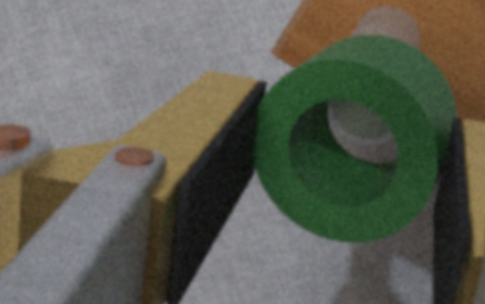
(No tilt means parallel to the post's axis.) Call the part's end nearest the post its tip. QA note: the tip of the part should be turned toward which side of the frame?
Left

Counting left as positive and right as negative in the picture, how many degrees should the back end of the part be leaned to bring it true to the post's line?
-10°

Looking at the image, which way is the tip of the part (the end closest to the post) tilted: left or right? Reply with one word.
right

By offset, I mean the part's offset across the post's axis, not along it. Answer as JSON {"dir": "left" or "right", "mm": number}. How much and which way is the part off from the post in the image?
{"dir": "right", "mm": 2}
